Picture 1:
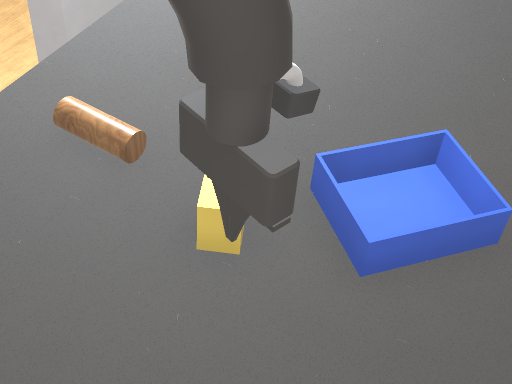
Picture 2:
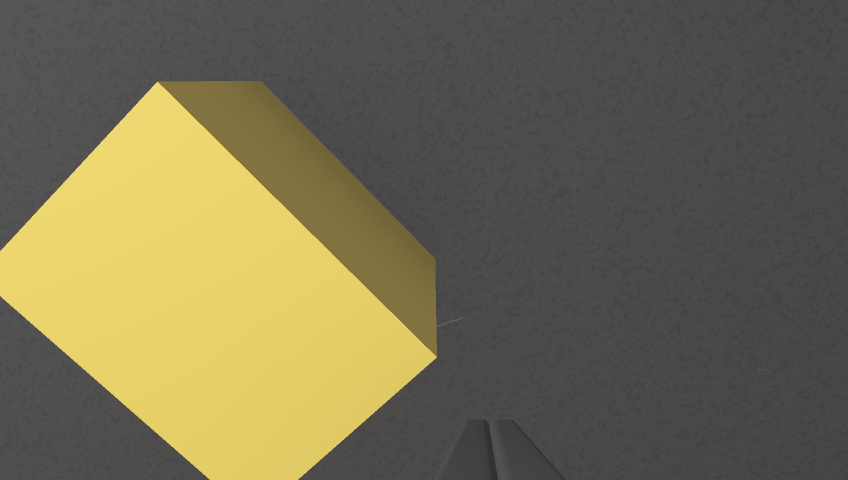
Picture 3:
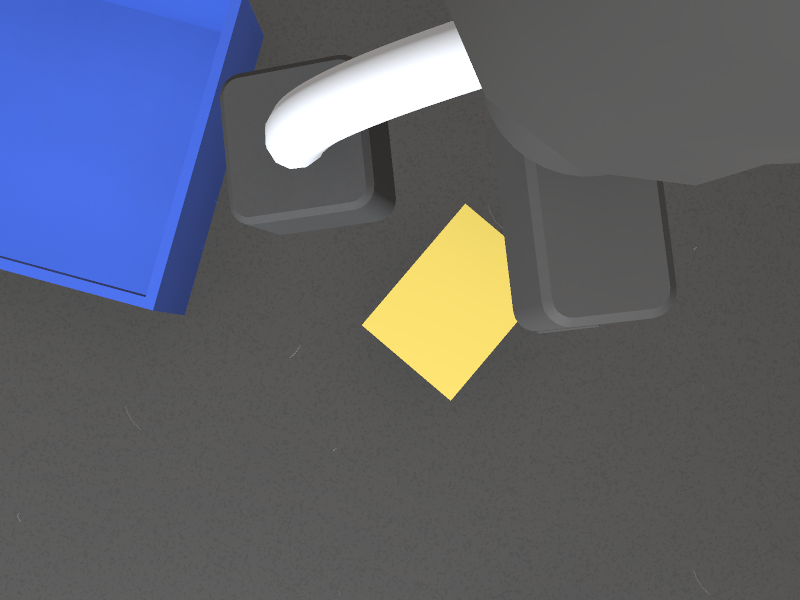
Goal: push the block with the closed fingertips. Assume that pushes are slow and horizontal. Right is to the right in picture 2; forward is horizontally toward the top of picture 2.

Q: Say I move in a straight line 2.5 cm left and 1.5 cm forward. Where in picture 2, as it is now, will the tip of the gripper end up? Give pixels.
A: (348, 353)

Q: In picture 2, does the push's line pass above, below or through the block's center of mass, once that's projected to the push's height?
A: Through it

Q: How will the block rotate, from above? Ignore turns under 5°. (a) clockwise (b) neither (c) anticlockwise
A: b

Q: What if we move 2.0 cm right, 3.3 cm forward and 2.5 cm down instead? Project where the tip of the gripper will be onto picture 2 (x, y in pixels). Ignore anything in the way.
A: (581, 224)

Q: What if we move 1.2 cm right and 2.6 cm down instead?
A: (532, 371)

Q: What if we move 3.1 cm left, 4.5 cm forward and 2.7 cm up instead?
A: (265, 212)

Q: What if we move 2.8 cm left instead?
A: (331, 431)
